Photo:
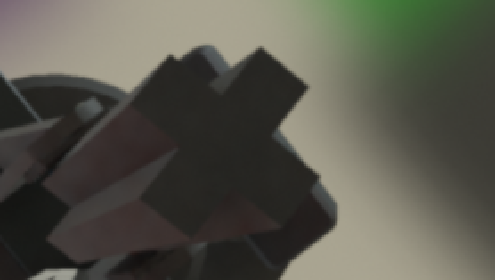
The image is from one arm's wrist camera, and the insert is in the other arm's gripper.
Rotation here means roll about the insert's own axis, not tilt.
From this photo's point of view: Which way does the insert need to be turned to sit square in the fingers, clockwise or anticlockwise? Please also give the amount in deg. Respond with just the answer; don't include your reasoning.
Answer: 13° clockwise
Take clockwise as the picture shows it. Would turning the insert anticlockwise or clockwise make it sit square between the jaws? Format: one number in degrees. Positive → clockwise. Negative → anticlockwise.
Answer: 13
